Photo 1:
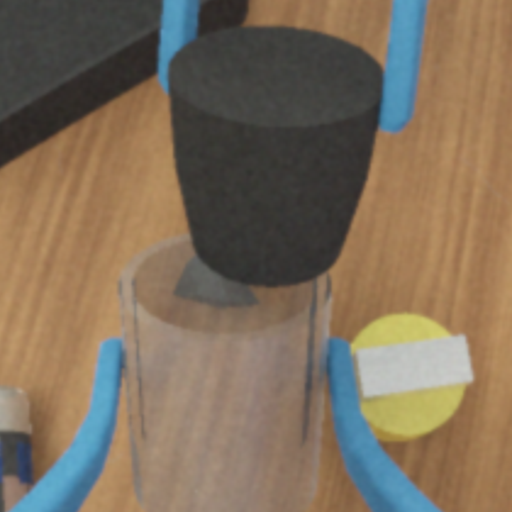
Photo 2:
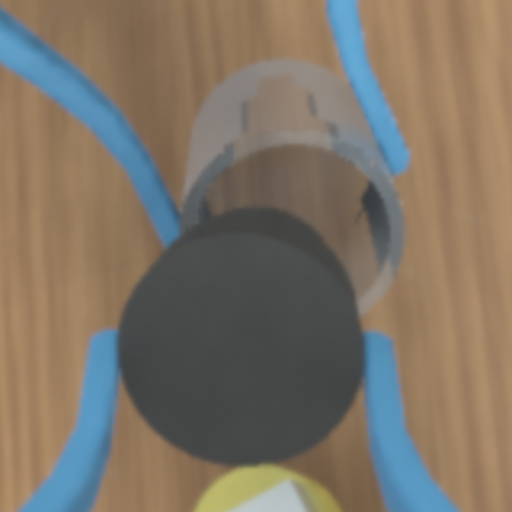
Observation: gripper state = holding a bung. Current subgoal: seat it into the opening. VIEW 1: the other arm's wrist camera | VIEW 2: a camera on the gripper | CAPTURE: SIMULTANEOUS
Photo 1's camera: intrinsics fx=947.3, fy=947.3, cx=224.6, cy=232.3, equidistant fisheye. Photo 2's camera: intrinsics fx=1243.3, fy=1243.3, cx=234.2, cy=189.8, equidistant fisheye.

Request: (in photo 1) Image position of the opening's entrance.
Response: [224, 280]

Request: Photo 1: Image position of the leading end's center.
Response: [267, 238]

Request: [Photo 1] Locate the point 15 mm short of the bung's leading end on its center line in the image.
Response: [272, 156]

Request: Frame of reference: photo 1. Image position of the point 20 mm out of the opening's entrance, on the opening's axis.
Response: [224, 163]

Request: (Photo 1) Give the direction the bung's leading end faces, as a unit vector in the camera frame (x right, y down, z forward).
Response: [-0.02, 0.80, 0.60]

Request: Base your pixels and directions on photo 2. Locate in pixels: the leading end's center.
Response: [257, 285]

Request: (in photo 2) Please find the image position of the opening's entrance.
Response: [292, 238]

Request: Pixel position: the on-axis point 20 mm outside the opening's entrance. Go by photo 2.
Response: [297, 294]

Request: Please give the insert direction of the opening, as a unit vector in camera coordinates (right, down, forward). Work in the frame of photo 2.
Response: [0.01, -0.34, 0.94]

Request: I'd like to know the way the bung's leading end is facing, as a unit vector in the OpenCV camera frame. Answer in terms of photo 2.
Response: [0.09, -0.22, 0.97]

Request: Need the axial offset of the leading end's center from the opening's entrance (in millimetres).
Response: 6.4

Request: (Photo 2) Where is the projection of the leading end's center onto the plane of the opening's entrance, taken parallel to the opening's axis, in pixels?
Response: [257, 267]

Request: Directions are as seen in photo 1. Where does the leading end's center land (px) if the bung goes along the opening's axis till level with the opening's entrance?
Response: [266, 274]

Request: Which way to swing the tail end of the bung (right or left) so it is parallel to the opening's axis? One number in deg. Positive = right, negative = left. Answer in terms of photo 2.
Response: 4

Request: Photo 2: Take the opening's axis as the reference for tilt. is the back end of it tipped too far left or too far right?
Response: left

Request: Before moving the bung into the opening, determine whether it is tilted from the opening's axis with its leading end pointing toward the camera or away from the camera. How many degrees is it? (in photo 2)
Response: 7° away

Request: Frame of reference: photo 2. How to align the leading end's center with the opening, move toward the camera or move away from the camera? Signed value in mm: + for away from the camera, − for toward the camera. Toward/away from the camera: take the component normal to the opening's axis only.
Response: -4.3

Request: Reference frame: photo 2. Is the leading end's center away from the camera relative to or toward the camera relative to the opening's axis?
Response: away
